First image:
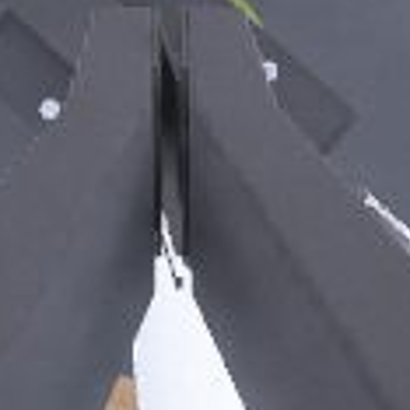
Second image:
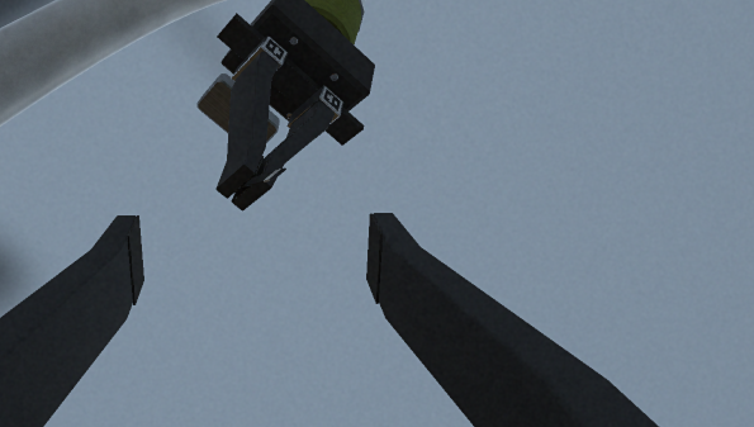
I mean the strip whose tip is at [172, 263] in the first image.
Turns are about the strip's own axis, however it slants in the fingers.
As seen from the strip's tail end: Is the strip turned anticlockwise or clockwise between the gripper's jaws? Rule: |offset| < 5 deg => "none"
Anticlockwise
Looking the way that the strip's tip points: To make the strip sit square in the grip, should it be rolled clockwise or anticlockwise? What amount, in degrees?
15 deg clockwise
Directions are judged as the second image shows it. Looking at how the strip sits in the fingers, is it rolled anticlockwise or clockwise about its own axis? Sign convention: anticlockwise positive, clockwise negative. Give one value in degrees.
-15
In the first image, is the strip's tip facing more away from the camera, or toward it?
Away
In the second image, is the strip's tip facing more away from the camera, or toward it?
Toward
